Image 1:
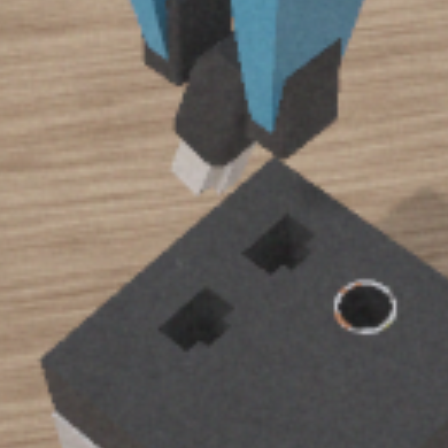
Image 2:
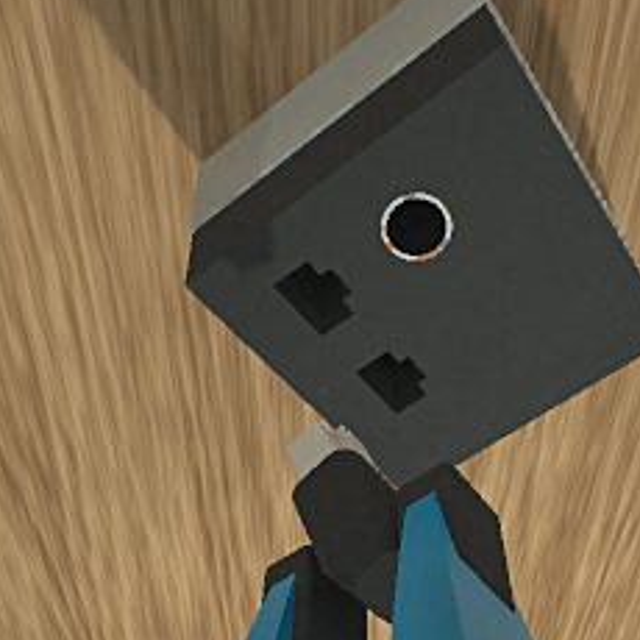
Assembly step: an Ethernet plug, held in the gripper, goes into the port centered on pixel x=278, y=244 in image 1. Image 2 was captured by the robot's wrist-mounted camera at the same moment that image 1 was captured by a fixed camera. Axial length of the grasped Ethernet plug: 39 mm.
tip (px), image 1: (207, 165)
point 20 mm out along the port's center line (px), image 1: (274, 178)
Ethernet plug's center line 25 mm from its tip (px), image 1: (237, 92)
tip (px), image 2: (326, 456)
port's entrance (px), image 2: (314, 299)
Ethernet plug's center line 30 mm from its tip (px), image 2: (379, 553)
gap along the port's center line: 2.7 cm
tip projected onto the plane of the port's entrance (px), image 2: (321, 357)
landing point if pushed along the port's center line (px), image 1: (218, 257)
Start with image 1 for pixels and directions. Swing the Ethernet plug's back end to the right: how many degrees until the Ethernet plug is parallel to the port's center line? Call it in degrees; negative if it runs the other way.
-15
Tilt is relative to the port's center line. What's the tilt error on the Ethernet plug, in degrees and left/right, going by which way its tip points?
15° left
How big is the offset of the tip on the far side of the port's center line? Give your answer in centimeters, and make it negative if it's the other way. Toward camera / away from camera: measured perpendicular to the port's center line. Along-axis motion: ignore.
-0.2
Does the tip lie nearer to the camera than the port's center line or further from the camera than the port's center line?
nearer
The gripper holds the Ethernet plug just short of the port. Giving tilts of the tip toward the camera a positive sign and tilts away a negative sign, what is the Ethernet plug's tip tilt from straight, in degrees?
-11°
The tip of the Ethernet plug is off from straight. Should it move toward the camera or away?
toward
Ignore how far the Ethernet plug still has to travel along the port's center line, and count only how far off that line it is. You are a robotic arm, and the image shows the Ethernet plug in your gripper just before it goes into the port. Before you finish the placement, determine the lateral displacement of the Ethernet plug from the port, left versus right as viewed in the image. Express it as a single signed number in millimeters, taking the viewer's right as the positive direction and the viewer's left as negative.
-11 mm
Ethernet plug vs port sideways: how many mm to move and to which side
11 mm, right
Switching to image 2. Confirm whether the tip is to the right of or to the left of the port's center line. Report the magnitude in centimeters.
right, 0.1 cm
